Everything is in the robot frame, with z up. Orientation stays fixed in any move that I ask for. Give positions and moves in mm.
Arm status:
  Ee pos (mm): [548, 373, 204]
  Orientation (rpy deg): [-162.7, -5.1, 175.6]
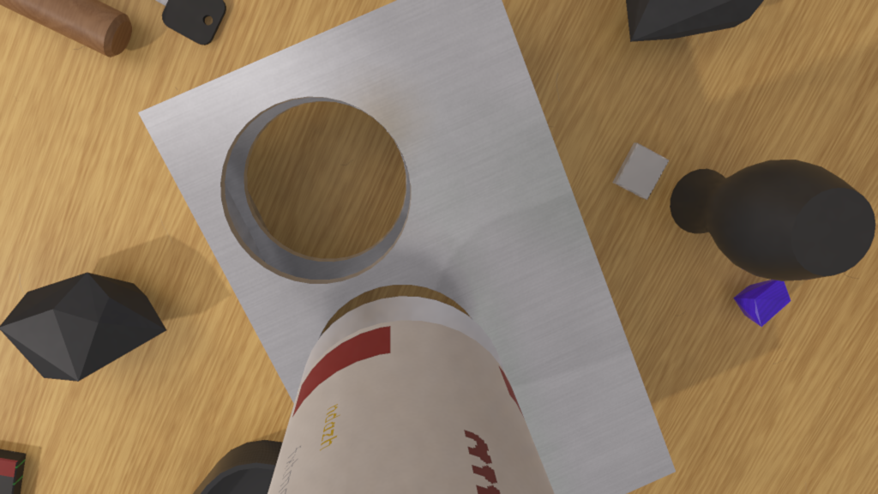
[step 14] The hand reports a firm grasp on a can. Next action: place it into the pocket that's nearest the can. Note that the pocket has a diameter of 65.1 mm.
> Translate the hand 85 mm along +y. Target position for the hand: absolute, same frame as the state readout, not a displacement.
[548, 458, 204]
